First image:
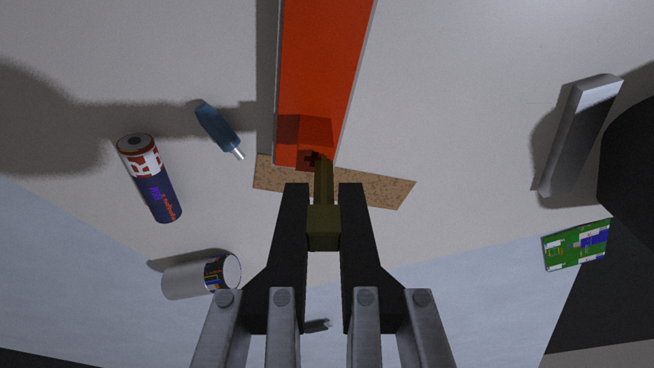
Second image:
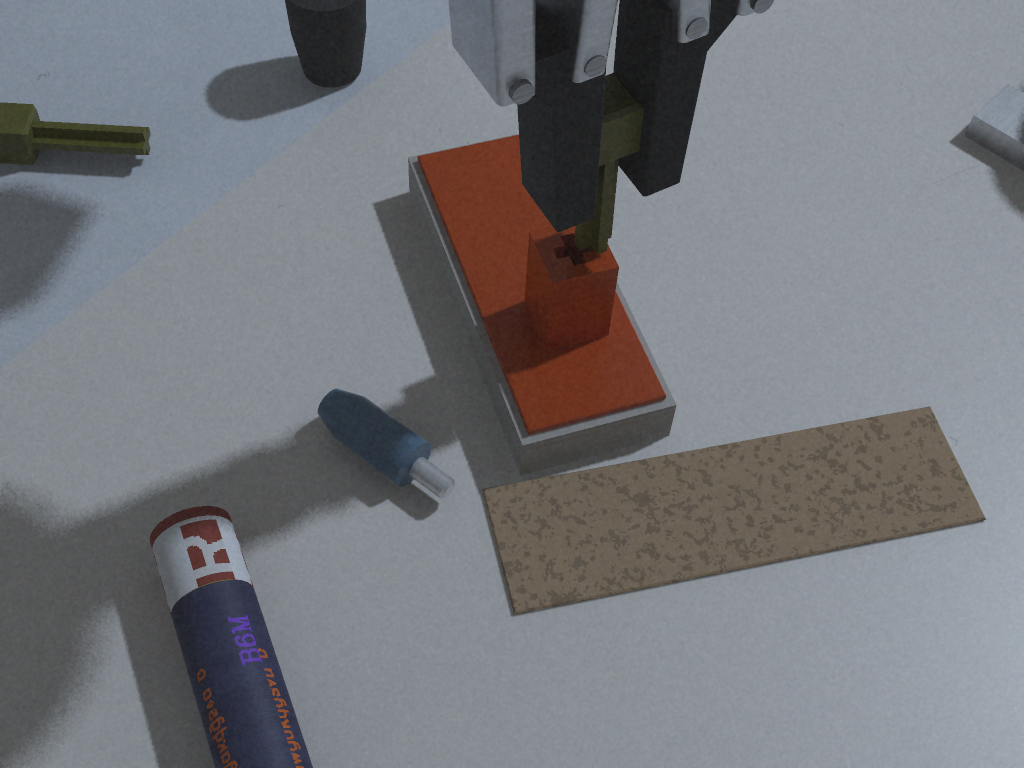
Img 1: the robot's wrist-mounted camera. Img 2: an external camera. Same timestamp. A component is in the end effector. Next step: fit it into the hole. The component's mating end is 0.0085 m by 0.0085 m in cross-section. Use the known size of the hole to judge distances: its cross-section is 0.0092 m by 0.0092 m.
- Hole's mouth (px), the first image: [314, 159]
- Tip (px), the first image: [323, 162]
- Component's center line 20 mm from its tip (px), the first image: [323, 193]
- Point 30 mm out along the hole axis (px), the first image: [314, 207]
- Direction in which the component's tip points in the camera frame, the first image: [-0.01, -0.69, 0.72]
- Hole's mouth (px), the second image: [573, 248]
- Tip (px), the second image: [593, 240]
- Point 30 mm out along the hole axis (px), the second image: [584, 156]
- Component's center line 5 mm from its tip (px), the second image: [594, 226]
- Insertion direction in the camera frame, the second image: [-0.04, 0.58, 0.82]
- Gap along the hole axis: 1 mm
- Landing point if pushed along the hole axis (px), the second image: [592, 244]
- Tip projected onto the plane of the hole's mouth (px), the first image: [323, 160]
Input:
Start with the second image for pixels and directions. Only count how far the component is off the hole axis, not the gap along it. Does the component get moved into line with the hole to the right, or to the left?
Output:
left
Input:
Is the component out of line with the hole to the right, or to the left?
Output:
right
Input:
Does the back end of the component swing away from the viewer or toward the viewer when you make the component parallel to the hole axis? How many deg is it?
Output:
1.0 deg away
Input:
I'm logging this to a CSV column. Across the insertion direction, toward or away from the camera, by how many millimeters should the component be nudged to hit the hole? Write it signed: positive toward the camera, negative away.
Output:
2
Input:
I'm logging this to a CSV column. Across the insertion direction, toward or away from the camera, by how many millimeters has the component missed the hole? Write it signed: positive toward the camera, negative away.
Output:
-2
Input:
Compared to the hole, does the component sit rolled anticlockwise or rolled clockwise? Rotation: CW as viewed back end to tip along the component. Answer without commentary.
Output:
Anticlockwise
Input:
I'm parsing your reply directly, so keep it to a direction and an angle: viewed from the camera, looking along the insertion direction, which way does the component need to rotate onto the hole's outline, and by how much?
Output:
clockwise 9.7°
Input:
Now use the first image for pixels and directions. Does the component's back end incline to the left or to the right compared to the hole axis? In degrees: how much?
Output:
2.1 deg left
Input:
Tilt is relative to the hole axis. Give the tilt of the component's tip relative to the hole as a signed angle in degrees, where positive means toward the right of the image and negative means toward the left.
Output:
+2.1°
